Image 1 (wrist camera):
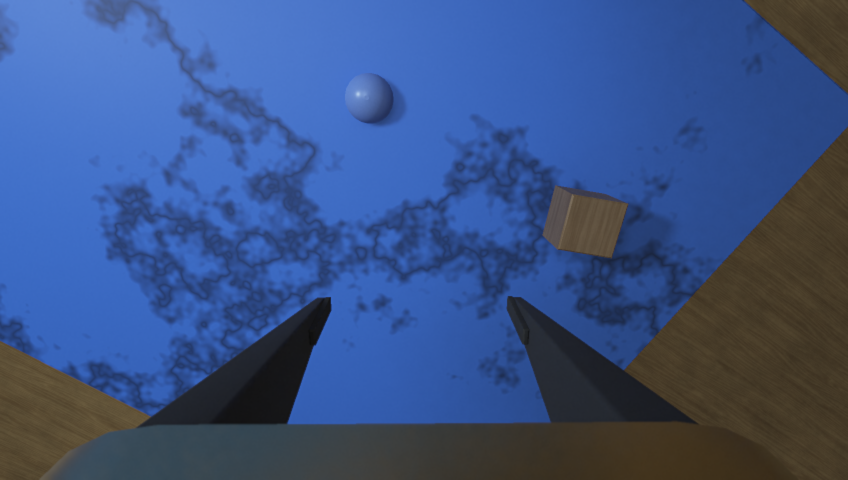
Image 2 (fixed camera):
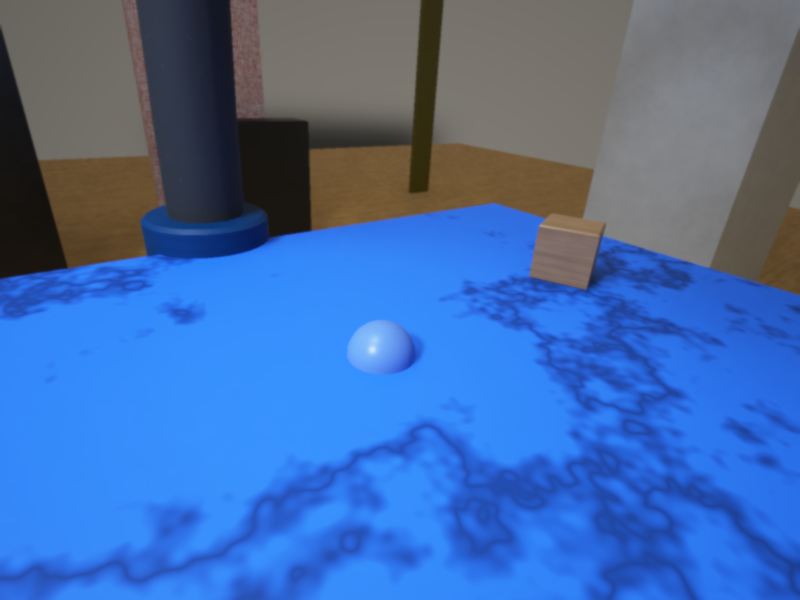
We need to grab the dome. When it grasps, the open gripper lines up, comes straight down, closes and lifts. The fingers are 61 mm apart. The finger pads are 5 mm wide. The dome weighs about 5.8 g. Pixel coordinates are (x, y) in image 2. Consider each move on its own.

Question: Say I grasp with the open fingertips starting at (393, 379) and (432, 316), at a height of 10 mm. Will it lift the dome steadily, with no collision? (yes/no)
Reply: no

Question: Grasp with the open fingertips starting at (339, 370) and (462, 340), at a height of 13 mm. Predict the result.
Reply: The fingers miss it, and close on air.
